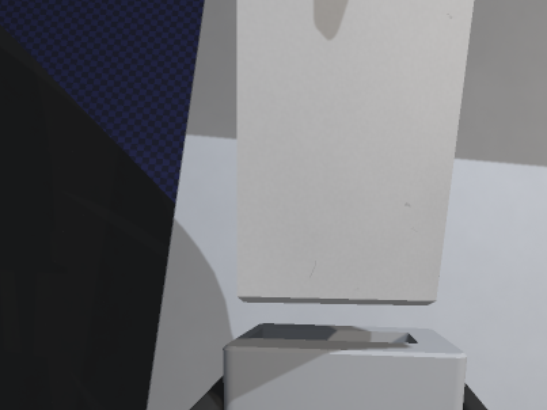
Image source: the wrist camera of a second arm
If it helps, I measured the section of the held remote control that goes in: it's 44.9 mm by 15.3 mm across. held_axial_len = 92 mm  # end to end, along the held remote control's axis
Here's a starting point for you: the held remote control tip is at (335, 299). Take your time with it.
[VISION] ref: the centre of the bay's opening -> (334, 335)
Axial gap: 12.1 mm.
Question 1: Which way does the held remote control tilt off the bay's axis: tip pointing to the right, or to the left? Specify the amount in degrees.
2 degrees left
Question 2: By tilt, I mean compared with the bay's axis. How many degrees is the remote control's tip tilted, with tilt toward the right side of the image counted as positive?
-2°
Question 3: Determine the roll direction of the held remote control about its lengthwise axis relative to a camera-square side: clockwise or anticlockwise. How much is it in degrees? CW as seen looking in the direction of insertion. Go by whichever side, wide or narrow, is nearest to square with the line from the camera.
15 degrees anticlockwise
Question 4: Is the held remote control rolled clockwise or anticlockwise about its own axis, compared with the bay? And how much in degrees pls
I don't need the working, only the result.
17 degrees anticlockwise
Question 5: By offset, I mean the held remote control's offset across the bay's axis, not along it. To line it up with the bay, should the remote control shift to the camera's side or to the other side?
the other side
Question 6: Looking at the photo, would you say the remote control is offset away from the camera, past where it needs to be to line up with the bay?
No
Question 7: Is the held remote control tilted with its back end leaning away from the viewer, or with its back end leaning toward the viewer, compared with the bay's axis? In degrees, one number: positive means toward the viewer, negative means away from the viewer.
+4
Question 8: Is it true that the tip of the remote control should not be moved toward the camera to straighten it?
No
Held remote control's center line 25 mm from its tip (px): (342, 188)
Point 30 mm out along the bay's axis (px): (337, 230)
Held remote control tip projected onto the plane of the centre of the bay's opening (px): (334, 349)
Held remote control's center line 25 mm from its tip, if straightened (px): (338, 189)
